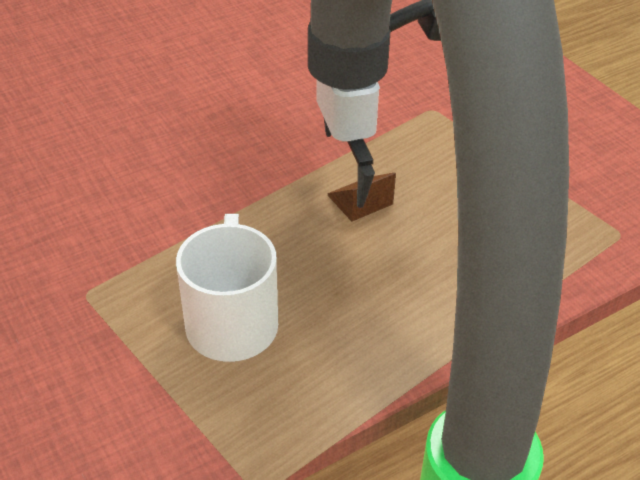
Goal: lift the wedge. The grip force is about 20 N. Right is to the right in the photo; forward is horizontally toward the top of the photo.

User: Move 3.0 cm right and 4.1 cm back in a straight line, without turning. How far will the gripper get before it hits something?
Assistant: All the way
